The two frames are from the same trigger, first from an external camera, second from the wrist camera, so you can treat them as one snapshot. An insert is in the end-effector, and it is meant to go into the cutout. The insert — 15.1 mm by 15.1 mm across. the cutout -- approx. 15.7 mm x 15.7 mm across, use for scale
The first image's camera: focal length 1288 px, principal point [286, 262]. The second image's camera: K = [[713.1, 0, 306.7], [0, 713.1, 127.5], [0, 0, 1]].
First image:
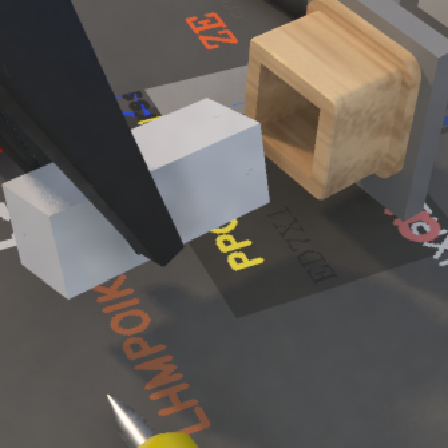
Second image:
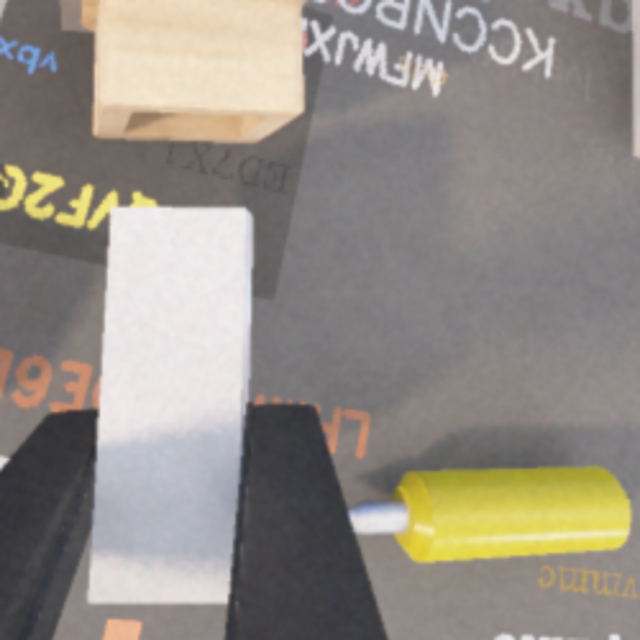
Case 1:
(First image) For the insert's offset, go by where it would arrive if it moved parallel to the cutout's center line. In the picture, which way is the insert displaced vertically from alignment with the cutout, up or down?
Down
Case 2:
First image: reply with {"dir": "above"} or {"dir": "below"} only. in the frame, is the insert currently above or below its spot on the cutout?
{"dir": "below"}
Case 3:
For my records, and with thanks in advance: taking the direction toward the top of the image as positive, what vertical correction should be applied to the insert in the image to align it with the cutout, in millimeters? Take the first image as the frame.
+0.9 mm
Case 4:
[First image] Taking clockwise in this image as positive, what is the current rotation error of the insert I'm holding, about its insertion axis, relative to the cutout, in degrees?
-17°
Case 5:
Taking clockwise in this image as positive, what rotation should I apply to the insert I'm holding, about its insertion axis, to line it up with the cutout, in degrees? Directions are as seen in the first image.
+17°
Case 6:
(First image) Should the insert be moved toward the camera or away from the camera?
toward the camera
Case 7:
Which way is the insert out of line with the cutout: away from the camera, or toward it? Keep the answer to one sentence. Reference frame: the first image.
It is out of line away from the camera.
